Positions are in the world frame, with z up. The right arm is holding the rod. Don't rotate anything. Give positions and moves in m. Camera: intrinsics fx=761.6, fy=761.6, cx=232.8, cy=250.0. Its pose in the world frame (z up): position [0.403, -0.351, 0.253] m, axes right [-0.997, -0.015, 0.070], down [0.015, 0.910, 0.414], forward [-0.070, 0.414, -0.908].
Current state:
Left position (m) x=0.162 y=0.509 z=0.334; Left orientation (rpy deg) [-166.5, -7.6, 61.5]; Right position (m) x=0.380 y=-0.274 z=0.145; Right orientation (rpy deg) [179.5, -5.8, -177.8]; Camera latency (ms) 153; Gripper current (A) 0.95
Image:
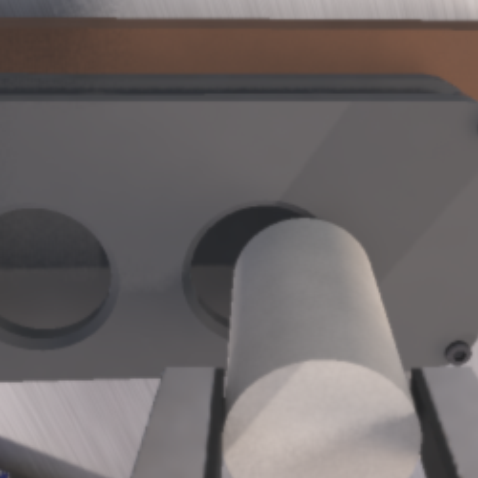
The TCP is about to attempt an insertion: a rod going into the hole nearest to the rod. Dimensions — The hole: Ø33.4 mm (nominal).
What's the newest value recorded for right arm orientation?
[179.5, -5.8, -177.8]
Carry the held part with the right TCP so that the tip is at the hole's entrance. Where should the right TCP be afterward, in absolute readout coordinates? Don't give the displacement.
x=0.389 y=-0.275 z=0.143
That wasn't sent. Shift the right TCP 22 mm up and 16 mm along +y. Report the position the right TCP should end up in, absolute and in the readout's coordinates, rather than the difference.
x=0.380 y=-0.258 z=0.167
